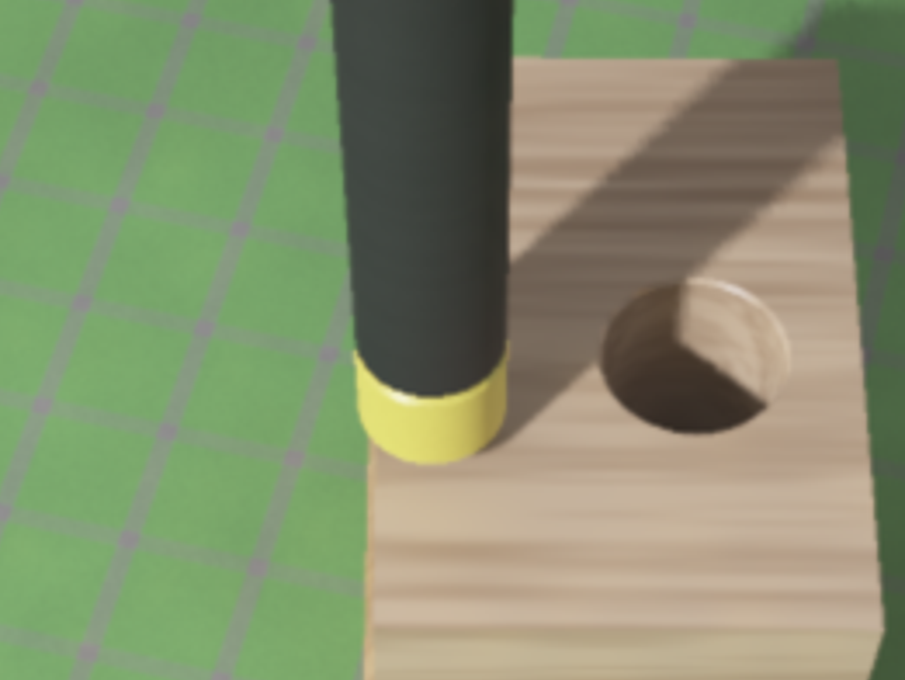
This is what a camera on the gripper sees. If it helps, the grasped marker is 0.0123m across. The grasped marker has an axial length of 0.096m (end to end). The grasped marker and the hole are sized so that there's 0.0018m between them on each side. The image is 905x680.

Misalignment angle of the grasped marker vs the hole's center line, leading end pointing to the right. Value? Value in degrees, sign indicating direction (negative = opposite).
+0.7
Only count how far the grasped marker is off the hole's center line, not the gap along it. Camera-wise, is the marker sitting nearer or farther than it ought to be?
nearer
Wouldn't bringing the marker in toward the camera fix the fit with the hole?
No
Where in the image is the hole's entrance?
(693, 355)
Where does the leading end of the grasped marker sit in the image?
(432, 409)
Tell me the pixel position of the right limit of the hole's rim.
(786, 361)
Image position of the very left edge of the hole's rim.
(601, 349)
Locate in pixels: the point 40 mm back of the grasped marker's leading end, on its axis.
(423, 50)
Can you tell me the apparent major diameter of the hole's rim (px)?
185 px
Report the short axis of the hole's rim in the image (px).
149 px
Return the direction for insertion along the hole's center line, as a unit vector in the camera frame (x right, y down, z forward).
[0.00, 0.40, 0.92]
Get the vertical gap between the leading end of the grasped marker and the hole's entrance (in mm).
2 mm
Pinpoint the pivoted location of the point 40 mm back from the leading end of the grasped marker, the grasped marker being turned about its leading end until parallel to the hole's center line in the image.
(430, 50)
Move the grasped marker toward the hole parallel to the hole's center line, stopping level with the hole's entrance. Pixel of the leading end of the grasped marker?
(432, 420)
